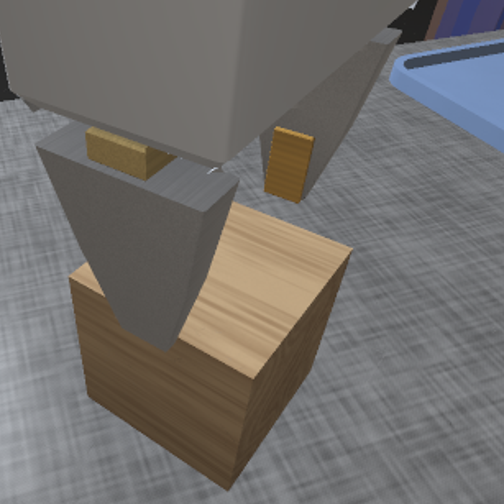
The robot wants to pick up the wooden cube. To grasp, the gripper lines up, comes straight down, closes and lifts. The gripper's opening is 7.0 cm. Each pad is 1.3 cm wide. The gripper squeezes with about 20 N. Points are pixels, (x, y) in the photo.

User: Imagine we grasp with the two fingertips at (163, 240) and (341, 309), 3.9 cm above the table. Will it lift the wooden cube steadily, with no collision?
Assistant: Yes
